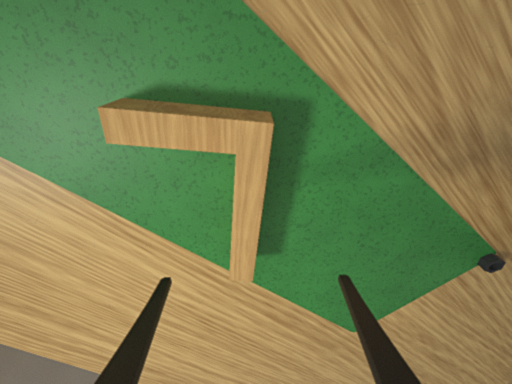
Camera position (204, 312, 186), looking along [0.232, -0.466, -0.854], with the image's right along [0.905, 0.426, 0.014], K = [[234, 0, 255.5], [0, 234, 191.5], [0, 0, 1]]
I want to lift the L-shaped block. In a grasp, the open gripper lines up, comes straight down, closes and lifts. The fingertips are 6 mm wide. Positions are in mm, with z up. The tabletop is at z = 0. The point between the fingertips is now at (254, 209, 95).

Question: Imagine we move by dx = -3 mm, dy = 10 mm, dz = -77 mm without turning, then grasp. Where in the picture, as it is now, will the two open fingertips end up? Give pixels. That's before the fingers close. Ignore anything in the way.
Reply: (197, 195) and (313, 193)

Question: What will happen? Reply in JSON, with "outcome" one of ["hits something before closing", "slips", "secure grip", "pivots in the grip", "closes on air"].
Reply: {"outcome": "secure grip"}

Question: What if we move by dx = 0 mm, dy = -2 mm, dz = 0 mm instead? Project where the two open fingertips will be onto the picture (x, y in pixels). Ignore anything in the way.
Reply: (170, 281) and (336, 279)

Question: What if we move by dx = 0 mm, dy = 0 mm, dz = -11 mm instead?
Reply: (176, 264) and (332, 262)

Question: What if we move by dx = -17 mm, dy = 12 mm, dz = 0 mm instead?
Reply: (146, 257) and (325, 255)

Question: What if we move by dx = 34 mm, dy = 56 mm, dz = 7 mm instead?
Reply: (266, 242) and (468, 239)
